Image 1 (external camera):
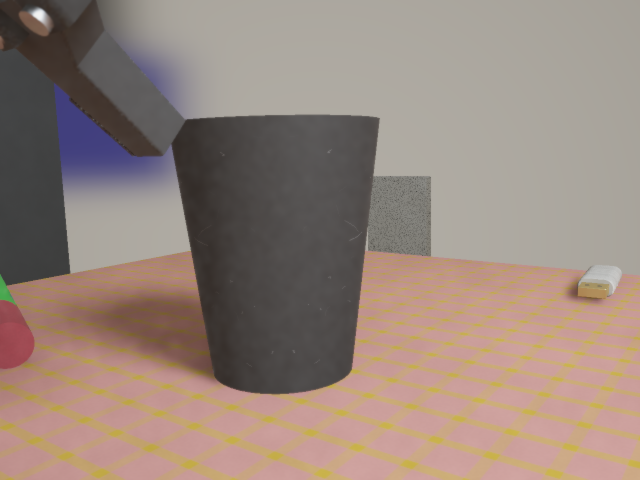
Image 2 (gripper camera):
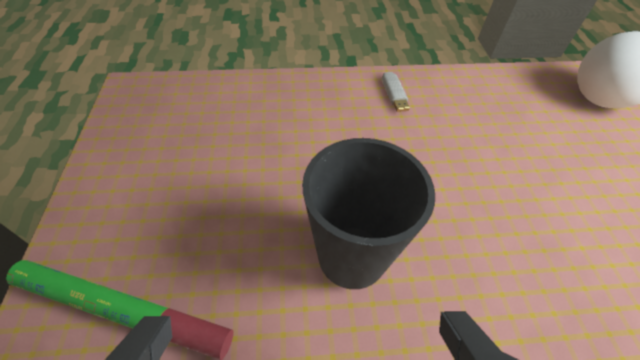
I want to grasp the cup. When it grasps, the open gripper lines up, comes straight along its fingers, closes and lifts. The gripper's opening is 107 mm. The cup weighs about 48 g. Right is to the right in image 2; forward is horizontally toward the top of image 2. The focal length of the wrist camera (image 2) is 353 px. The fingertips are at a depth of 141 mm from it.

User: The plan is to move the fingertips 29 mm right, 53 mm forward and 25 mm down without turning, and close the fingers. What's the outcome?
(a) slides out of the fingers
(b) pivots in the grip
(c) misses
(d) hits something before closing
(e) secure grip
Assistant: e

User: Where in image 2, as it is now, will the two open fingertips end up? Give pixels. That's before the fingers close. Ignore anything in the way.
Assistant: [264, 237] and [458, 235]

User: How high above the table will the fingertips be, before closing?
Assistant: 50 mm
